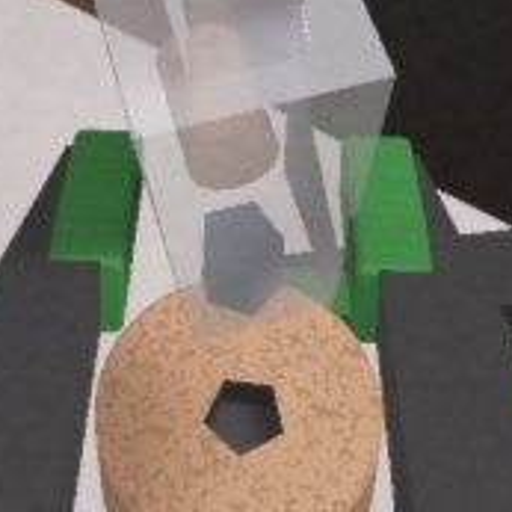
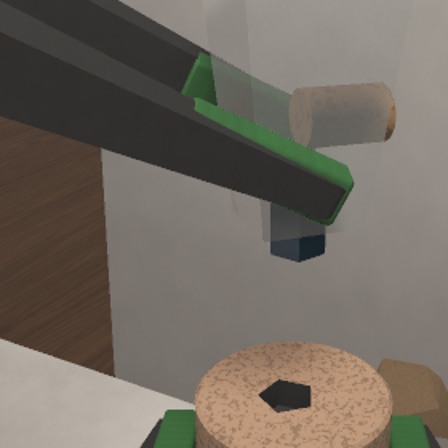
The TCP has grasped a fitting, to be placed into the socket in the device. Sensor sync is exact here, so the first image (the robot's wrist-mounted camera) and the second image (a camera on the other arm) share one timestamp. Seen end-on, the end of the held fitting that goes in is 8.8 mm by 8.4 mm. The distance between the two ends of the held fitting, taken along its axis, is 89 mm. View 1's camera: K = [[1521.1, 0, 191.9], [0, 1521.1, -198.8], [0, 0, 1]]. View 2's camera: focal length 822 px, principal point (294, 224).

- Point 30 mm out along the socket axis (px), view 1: (248, 281)
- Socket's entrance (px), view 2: (287, 395)

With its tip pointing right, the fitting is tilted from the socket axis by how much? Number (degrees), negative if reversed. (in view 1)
3

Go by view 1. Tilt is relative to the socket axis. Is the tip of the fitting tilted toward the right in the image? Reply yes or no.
yes
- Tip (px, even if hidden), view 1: (242, 281)
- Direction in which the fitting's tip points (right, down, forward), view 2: [-0.02, 0.93, 0.37]

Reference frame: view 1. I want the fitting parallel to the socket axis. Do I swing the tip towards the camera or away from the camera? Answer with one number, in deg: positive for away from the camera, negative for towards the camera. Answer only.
0
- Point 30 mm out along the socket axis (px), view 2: (290, 241)
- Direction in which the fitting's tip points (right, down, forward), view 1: [0.06, 0.75, 0.66]
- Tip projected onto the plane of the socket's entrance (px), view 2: (293, 393)
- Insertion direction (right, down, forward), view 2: [-0.02, 0.91, 0.41]
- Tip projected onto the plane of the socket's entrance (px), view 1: (239, 405)
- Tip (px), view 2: (296, 251)
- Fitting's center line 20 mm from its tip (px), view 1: (235, 173)
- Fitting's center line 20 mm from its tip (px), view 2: (299, 131)
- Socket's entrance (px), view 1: (244, 415)

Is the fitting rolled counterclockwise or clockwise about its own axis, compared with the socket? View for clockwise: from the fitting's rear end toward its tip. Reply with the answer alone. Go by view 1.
Counterclockwise

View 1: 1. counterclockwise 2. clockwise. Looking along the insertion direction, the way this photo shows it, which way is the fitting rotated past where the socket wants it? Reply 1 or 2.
1

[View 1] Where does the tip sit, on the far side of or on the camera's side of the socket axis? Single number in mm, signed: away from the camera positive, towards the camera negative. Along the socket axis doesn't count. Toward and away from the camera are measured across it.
1

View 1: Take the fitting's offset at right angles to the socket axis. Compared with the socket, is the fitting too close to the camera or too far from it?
Too far
